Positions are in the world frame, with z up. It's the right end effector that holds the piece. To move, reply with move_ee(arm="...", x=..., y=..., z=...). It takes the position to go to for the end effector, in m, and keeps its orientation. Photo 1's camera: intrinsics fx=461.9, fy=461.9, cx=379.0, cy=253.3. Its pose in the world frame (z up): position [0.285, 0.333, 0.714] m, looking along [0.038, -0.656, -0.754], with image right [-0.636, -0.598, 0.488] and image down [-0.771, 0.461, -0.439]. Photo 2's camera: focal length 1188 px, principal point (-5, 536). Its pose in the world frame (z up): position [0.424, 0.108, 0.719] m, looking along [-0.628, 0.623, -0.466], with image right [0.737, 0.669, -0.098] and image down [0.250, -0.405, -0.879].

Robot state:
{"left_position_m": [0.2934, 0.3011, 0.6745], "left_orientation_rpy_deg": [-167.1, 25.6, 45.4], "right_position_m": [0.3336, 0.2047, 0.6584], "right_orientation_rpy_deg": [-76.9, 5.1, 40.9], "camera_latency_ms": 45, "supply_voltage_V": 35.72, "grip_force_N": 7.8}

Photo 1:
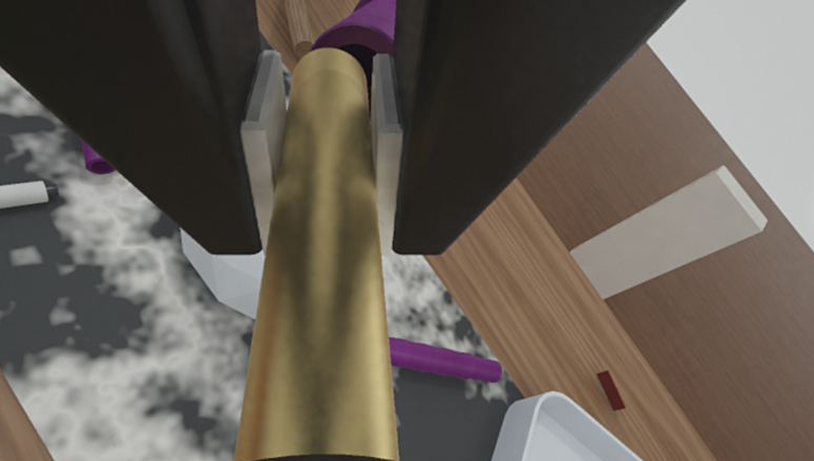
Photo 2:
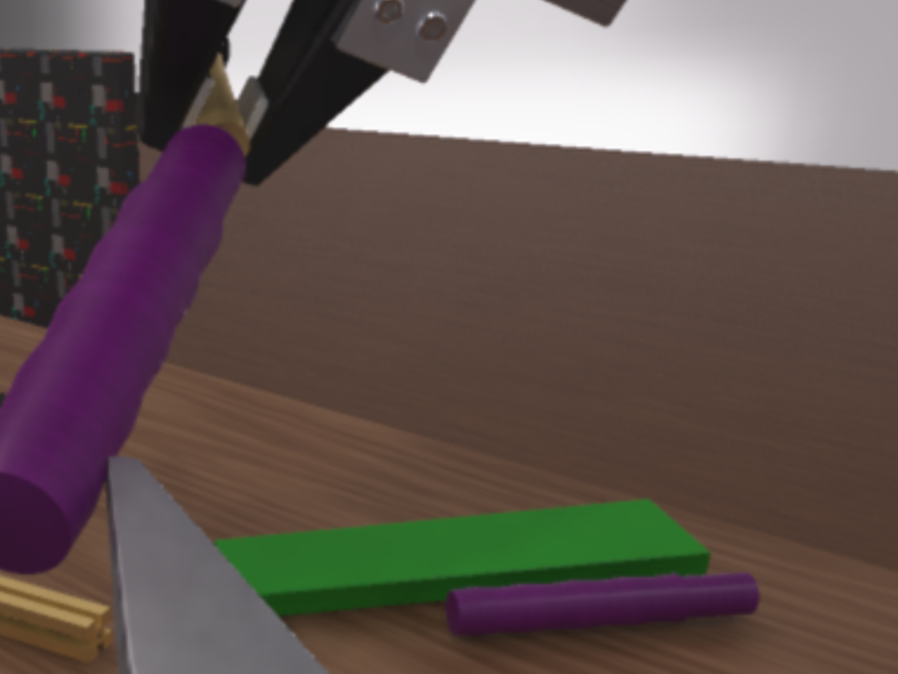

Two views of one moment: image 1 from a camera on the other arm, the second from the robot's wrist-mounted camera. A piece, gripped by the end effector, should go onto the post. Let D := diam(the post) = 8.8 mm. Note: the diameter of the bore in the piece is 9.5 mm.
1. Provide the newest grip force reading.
7.8 N
